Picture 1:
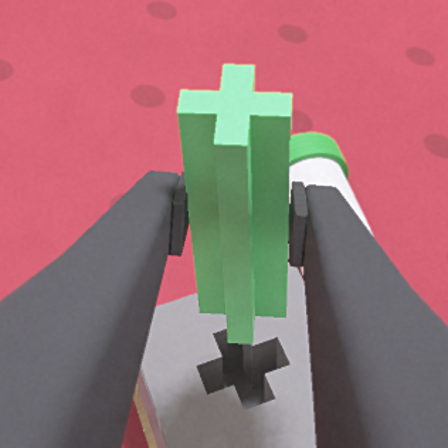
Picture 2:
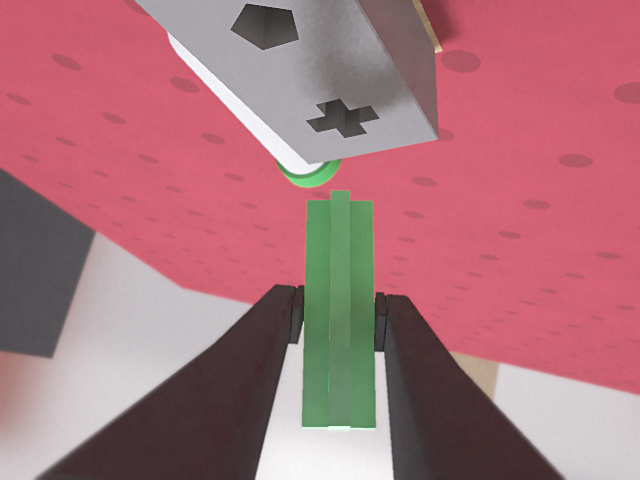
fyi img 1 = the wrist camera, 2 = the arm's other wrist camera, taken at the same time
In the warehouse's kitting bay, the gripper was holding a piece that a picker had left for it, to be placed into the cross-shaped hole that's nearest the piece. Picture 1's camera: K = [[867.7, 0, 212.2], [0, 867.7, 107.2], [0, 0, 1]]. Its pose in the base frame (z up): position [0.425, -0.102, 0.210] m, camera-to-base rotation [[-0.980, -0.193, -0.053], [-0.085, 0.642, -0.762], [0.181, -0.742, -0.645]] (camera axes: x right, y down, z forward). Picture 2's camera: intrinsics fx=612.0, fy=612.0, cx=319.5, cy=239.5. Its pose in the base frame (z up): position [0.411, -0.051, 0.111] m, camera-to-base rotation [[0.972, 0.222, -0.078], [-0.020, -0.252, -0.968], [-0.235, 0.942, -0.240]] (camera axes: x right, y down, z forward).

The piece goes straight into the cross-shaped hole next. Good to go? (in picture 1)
Not yet. Roll the piece 26° counterclockwise, as seen from its tail end. Then push it straight in.

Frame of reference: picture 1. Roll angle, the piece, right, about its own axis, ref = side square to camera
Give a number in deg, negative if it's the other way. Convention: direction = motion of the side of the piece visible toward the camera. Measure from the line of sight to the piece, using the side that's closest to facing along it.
-6
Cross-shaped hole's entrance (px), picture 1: (243, 365)
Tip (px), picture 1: (243, 304)
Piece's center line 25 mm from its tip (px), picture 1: (240, 235)
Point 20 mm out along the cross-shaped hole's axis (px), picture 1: (242, 321)
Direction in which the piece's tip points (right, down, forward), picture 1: [0.05, 0.70, 0.71]
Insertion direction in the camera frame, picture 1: [0.03, 0.70, 0.71]
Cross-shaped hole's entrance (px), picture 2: (342, 119)
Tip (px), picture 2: (339, 204)
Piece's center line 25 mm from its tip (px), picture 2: (339, 287)
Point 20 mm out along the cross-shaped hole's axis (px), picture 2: (341, 178)
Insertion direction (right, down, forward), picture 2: [0.03, -0.94, 0.35]
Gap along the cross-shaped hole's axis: 28.4 mm
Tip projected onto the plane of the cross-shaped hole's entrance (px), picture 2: (341, 118)
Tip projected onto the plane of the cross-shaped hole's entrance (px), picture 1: (244, 368)
